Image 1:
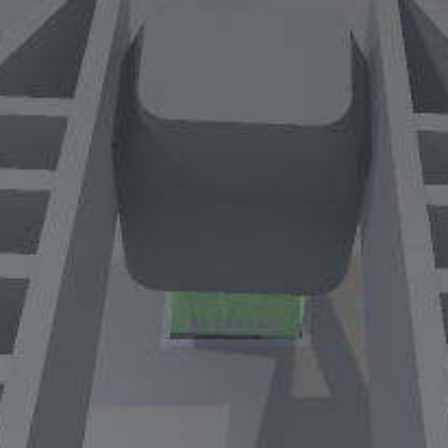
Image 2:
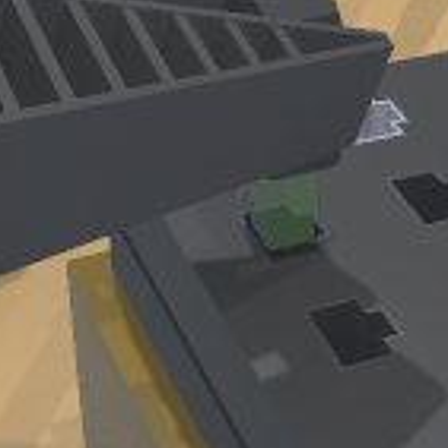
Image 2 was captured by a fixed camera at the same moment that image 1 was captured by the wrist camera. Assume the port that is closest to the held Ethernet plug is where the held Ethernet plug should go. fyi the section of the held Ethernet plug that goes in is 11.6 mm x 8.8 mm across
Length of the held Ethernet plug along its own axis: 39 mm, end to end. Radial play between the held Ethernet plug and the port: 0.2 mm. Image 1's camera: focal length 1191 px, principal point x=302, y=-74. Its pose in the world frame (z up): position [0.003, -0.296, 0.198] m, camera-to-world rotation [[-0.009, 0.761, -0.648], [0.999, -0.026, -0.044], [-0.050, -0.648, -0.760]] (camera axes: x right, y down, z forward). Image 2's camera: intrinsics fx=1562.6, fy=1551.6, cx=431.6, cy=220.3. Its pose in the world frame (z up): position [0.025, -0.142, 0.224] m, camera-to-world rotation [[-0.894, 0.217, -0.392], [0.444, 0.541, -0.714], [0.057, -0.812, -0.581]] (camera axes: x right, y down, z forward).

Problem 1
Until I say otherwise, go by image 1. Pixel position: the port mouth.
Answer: x=237, y=301
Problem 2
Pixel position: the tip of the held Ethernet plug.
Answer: x=235, y=299
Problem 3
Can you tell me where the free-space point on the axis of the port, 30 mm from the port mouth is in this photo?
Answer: x=199, y=132
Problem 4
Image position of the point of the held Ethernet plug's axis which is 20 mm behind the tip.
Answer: x=240, y=194
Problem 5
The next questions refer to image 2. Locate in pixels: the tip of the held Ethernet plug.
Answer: x=275, y=220
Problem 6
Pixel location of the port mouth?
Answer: x=280, y=232
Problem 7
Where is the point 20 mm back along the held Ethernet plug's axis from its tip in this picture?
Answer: x=280, y=107
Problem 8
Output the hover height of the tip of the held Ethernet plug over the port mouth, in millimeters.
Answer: 2.3 mm
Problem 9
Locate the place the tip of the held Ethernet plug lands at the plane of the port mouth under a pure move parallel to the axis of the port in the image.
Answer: x=275, y=234
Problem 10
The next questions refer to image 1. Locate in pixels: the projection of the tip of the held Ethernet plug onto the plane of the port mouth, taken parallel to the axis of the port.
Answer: x=237, y=309
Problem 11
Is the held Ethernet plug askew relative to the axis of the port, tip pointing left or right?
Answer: left
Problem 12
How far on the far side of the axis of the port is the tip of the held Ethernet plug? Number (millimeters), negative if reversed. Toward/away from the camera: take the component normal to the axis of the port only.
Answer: -0.8
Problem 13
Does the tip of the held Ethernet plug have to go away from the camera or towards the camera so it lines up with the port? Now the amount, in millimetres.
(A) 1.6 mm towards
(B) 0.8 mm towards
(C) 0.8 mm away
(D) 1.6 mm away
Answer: C
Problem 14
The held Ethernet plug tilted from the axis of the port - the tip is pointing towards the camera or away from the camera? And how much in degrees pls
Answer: away, 2 degrees
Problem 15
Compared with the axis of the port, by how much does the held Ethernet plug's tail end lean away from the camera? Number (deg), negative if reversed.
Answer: -2
